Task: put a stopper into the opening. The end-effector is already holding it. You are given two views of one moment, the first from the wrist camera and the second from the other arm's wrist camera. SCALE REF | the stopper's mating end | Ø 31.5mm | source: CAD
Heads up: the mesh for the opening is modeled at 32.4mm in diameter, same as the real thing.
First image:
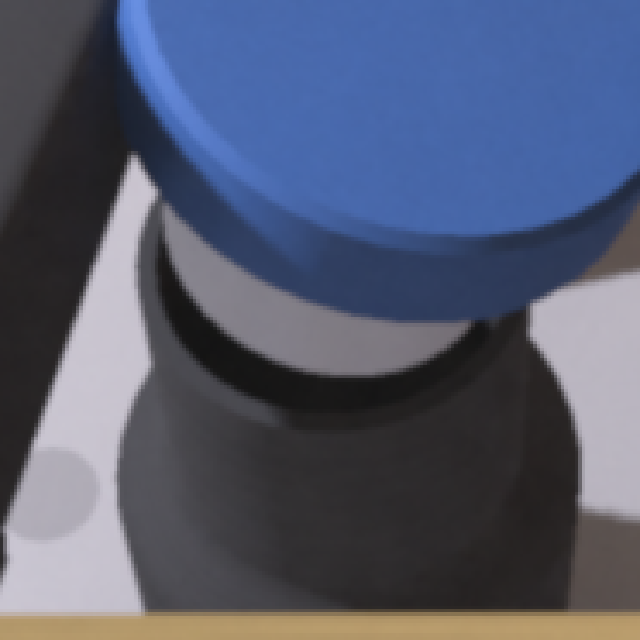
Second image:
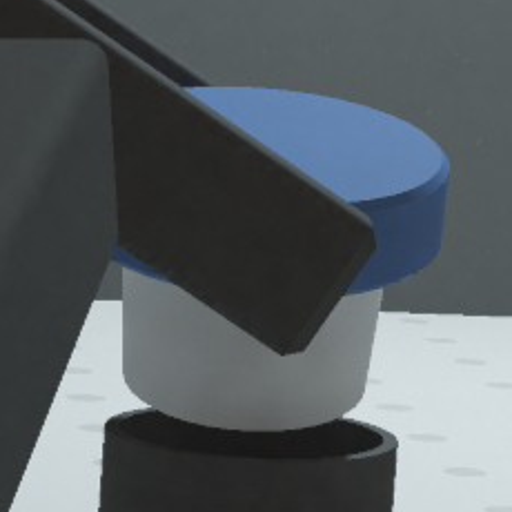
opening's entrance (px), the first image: (335, 254)
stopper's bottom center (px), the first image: (332, 226)
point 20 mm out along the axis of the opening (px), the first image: (325, 121)
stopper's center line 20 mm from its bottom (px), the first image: (385, 88)
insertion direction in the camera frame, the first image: [0.00, 0.63, 0.77]
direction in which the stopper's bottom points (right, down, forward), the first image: [-0.25, 0.62, 0.74]
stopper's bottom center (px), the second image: (244, 378)
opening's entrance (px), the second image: (252, 431)
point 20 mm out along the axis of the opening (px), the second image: (263, 269)
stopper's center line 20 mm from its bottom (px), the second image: (258, 225)
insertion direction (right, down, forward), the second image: [-0.08, 1.00, 0.06]
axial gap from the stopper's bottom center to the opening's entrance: 6.5 mm
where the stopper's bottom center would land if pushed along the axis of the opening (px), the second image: (240, 431)
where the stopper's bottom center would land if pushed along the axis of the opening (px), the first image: (335, 267)
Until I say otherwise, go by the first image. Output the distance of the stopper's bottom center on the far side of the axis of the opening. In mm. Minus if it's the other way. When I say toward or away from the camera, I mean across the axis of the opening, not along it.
-1.4
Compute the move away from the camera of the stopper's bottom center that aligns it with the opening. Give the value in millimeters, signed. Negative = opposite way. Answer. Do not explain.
1.4
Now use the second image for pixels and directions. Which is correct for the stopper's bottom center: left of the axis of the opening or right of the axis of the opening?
left
